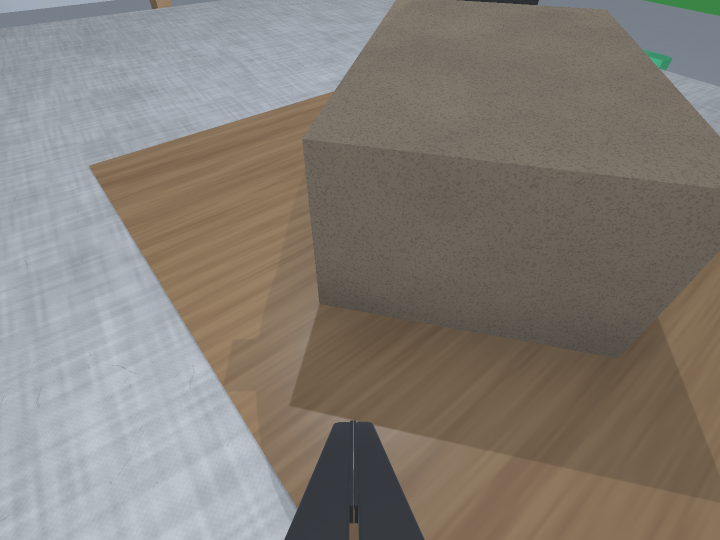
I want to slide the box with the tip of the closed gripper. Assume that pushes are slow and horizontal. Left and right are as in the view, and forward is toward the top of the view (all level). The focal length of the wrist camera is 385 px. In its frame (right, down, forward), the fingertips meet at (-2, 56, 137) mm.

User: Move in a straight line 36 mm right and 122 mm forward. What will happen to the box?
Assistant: It slides, and turns clockwise by about 5° (seen from above).
